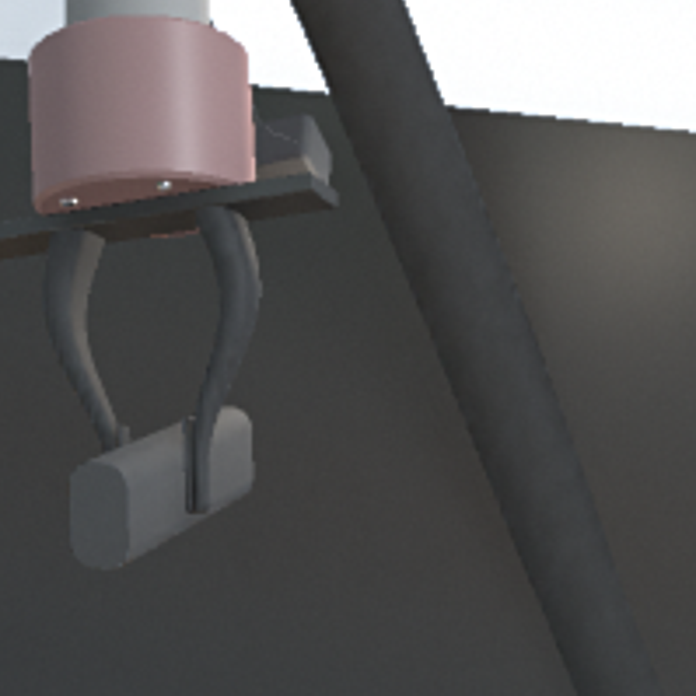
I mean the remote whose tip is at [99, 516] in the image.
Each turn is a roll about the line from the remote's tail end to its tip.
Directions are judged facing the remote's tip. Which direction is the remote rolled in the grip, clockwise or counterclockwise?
Clockwise
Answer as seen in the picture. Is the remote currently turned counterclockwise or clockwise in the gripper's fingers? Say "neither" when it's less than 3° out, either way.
Clockwise
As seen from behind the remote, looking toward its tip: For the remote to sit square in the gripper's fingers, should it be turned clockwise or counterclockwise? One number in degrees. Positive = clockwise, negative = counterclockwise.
9.0
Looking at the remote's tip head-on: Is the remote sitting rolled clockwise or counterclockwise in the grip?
Clockwise
